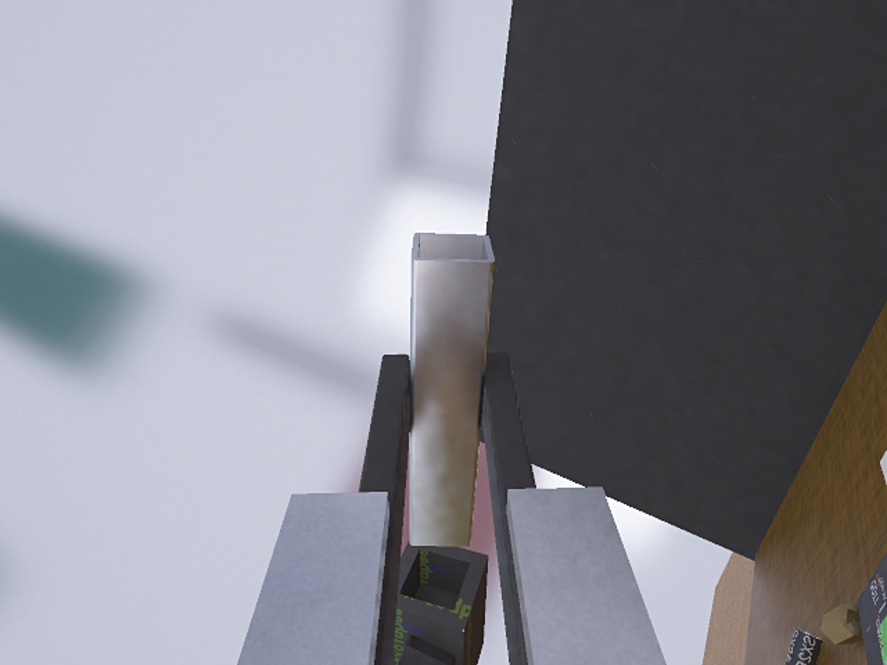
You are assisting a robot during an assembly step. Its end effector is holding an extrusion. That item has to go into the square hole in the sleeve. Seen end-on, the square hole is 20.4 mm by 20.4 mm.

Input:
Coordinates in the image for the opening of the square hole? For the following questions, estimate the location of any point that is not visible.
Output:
(435, 577)
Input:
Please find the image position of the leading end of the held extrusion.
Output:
(440, 521)
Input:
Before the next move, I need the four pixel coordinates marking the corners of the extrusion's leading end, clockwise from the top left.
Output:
(411, 499), (468, 500), (471, 546), (409, 545)
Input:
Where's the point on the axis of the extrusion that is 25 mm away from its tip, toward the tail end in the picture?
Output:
(442, 465)
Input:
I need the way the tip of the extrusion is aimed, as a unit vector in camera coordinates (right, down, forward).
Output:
[-0.04, 0.87, 0.48]
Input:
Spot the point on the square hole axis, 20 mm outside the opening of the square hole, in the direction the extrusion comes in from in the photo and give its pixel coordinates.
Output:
(435, 539)
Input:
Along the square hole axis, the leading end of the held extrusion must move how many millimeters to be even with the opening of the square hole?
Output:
29.4 mm
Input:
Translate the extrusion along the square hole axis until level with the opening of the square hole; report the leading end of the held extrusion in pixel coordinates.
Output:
(440, 579)
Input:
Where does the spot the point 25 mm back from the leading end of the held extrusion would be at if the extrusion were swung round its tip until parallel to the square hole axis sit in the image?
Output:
(439, 465)
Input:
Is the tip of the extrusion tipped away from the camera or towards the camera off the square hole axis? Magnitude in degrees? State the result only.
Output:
0 degrees
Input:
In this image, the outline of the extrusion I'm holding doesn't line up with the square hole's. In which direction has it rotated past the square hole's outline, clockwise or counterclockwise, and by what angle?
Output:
Counterclockwise, 20°.
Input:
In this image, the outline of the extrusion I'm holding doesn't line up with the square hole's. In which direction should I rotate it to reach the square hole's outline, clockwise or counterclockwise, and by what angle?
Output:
Clockwise, 20°.
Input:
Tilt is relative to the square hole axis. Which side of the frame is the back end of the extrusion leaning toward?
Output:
Right
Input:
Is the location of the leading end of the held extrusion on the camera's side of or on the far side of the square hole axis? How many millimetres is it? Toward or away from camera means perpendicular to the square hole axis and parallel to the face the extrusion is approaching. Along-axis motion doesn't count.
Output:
0.6 mm to the camera's side
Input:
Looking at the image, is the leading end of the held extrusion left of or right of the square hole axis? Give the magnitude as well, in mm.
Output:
1.8 mm right
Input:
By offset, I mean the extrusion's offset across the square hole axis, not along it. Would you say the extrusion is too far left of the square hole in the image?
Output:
No
